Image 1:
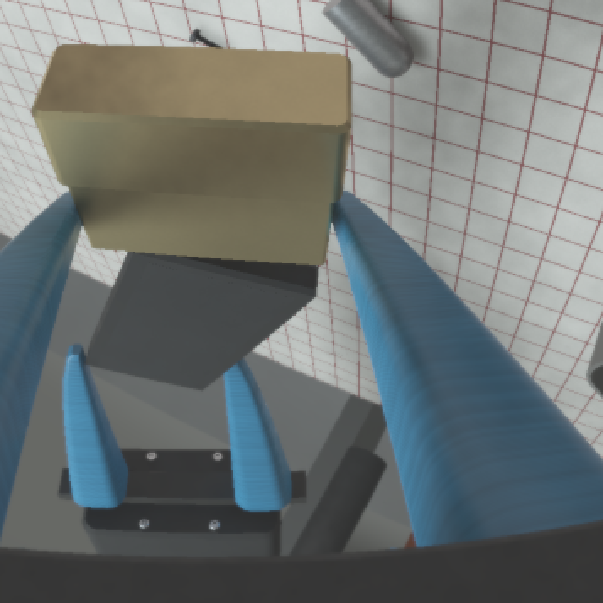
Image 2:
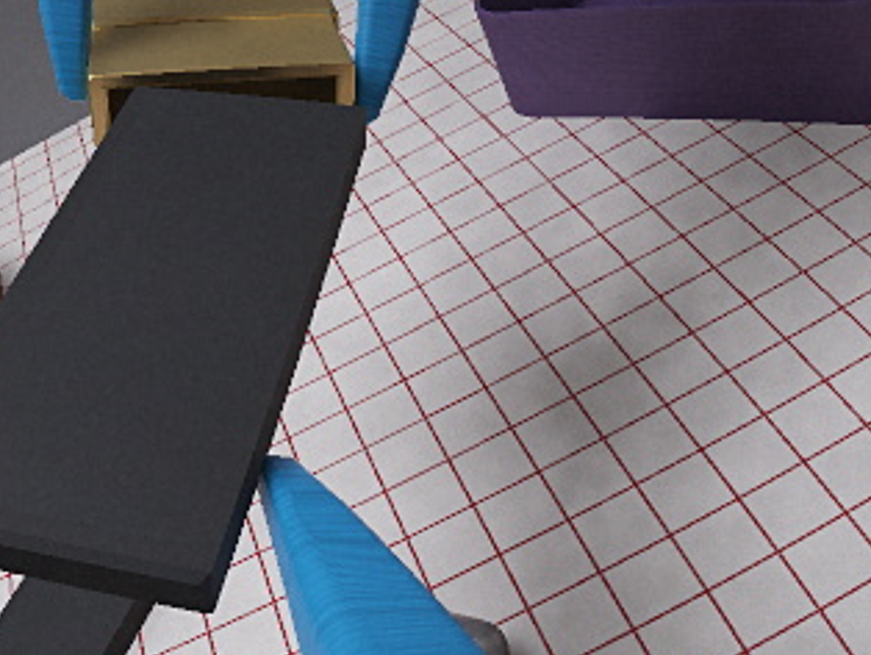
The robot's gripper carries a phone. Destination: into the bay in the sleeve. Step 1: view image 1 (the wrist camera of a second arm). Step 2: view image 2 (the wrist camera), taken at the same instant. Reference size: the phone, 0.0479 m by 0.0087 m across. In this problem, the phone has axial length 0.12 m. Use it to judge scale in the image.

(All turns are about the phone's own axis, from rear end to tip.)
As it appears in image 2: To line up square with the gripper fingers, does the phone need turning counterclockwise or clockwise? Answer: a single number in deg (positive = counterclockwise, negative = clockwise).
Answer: -8

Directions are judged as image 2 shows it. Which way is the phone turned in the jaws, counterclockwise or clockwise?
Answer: Counterclockwise

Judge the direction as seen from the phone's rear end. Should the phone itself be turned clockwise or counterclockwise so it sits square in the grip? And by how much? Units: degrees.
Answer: 8 deg clockwise
